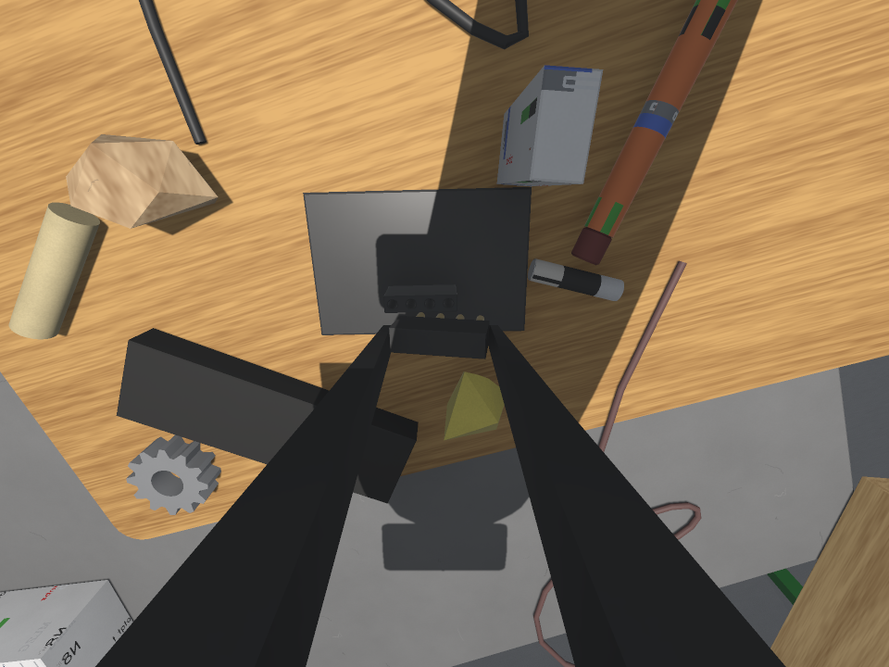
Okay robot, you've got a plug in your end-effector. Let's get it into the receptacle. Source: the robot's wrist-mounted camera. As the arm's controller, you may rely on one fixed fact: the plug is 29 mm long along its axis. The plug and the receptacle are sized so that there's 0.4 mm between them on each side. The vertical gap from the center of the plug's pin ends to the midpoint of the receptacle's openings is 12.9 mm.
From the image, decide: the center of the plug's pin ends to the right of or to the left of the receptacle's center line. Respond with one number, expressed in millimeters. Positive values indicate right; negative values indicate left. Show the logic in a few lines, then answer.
Leading end at (450, 317), receptacle at (420, 304)
Gap along the axis ≈ 12.9 mm
Pushed straight in, it lands at (449, 308)
Its miss has a component of 29.5 px right
Scale that way ≈ 2.32 px/mm
Offset = 29.5 / 2.32 = 12.7 mm
=> 12.7
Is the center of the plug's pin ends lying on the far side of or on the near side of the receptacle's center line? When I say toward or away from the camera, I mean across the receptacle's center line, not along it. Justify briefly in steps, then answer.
Leading end at (450, 317), receptacle at (420, 304)
Gap along the axis ≈ 12.9 mm
Pushed straight in, it lands at (449, 308)
Its miss has a component of 3.3 px to the far side
Scale that way ≈ 2.25 px/mm
Offset = 3.3 / 2.25 = 1.5 mm
=> far side
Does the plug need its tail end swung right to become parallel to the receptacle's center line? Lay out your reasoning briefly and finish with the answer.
Leading end at (450, 317)
20 mm back along its center line: (441, 334)
If it were straight, that would be at (451, 334)
The difference has a component of 10.1 px left
At about 2.81 px/mm, that's 10.1 / 2.81 = 3.6 mm
Its tail end leans asin(3.6 / 20) = 10° that way, so its leading end points right
=> yes
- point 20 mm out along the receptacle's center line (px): (418, 317)
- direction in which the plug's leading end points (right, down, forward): [0.18, -0.35, 0.92]
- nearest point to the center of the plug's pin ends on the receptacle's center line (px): (419, 312)
